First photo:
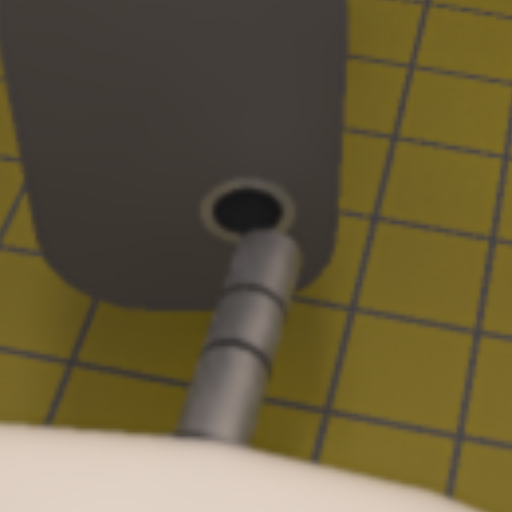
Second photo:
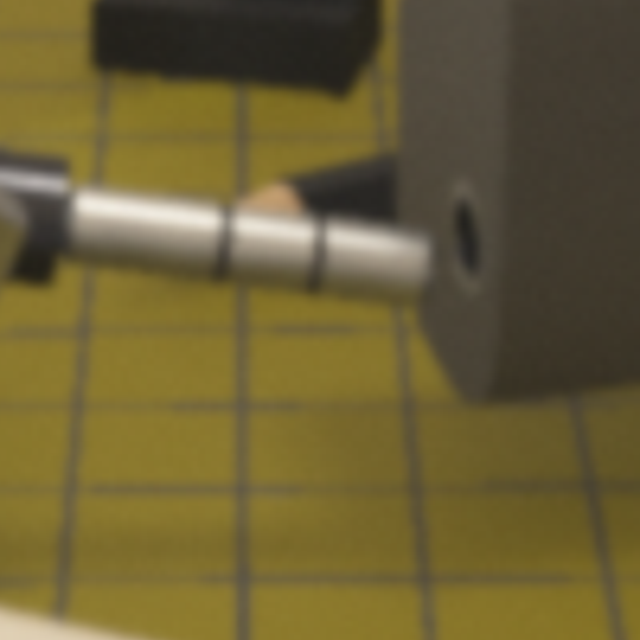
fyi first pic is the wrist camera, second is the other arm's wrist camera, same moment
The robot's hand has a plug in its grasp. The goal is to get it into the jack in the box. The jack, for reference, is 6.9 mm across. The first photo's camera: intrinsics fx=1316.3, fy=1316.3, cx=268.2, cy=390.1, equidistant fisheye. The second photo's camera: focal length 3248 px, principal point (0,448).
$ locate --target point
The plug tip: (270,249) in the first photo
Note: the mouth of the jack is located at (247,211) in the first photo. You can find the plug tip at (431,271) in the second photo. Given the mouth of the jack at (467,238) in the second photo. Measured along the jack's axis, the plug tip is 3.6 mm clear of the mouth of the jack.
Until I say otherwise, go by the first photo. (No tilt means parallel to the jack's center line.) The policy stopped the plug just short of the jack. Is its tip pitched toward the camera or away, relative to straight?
Its tip is pitched away from the camera.
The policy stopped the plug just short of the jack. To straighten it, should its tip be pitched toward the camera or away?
Its tip should be pitched toward the camera.
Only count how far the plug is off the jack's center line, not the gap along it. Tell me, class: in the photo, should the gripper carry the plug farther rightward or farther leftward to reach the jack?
It should carry it farther leftward.
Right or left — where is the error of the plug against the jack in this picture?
Right
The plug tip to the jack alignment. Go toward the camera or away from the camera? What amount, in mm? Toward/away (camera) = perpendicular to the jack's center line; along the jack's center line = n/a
1.4 mm toward
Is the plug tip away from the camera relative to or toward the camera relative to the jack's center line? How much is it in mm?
1.4 mm away
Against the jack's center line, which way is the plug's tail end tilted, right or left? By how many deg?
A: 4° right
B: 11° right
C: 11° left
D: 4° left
C
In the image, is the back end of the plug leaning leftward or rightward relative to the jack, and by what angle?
Leftward, 11°
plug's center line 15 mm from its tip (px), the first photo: (238,354)
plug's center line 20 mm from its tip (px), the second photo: (184,239)
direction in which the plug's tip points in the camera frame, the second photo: [0.99, 0.13, 0.04]
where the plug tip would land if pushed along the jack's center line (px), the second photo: (475,266)
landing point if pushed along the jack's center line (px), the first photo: (270,221)
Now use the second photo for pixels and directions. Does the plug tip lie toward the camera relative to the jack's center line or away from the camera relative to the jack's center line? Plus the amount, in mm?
1.3 mm toward
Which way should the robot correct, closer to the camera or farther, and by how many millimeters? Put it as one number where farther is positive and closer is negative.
+1.3 mm
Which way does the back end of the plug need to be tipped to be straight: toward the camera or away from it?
The back end needs to be tipped toward the camera.
